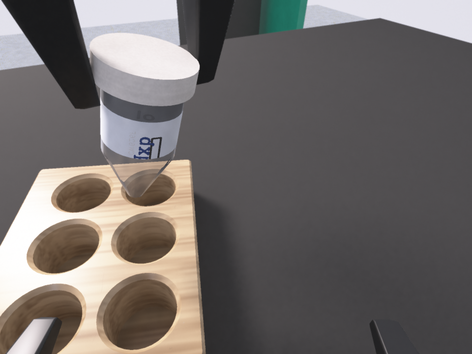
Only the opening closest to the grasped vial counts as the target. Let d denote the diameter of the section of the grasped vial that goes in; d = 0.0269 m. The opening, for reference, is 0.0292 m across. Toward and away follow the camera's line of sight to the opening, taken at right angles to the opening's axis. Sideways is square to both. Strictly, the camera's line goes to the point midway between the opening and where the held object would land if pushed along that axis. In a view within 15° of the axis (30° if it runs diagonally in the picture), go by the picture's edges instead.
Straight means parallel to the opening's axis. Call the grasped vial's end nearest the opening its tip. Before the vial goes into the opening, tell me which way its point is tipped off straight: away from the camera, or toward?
Away

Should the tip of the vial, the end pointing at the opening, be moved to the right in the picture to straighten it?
Yes

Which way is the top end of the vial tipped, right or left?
It's tipped right.

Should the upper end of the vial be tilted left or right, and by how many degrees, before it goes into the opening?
Left, 13 degrees
